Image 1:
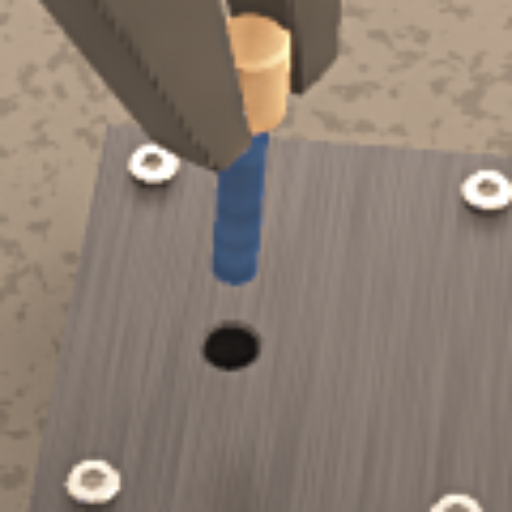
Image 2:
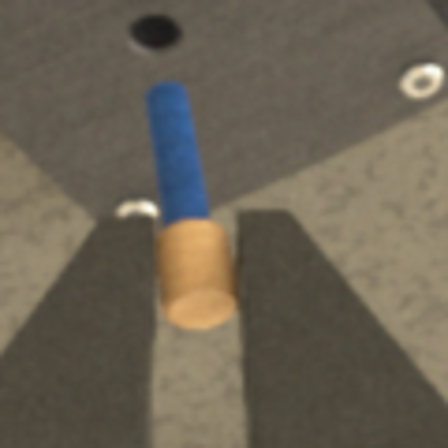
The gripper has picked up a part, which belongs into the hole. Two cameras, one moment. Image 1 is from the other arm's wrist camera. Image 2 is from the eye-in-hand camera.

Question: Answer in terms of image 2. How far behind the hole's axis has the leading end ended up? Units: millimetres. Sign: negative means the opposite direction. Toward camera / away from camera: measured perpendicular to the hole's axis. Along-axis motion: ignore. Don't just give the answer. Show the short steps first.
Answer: Image 2: leading end at [166, 96], hole at [154, 35]
Image 1: leading end at [234, 268], hole at [230, 345]
Let g be the gap along the axis, d the offset away from image 2's camera, and s the offset to the right in image 2
s ≈ 1.2 mm
In image 2 it looks 6.4 mm out along the axis: 0.65 g + 0.76 d = 6.4
In image 1 it looks 6.9 mm out along the axis: 0.6 g - 0.54 d + 0.59 s = 6.9
Solving: g = 10.1 mm, d = -0.2 mm
So: -0.2
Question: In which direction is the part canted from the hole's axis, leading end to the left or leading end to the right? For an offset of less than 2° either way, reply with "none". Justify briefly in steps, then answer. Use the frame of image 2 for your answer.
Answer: Leading end at [166, 96]
20 mm back along its center line: [191, 243]
If it were straight, that would be at [166, 244]
The difference has a component of 25.0 px to the right
At about 11.48 px/mm, that's 25.0 / 11.48 = 2.2 mm
Its back end leans asin(2.2 / 20) = 6° that way, so its leading end points to the left
So: Left
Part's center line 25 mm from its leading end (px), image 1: [249, 63]
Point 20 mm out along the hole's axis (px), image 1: [225, 207]
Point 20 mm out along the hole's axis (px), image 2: [153, 168]
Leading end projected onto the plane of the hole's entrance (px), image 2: [166, 33]
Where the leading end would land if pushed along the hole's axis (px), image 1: [236, 335]
